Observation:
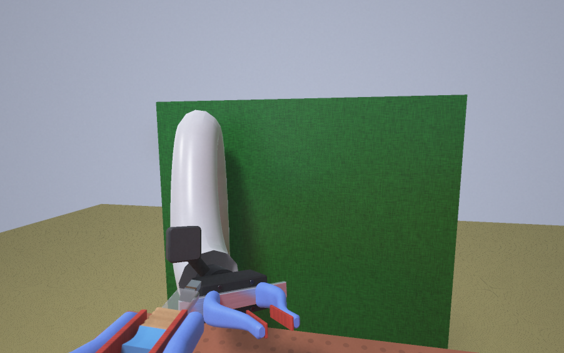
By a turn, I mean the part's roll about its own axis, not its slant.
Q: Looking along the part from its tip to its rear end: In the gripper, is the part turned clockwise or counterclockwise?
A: counterclockwise
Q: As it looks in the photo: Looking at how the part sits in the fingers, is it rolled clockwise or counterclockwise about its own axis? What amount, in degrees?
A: clockwise, 10 degrees
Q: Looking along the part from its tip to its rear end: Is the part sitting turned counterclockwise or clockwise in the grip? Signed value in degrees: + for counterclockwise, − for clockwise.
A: +10
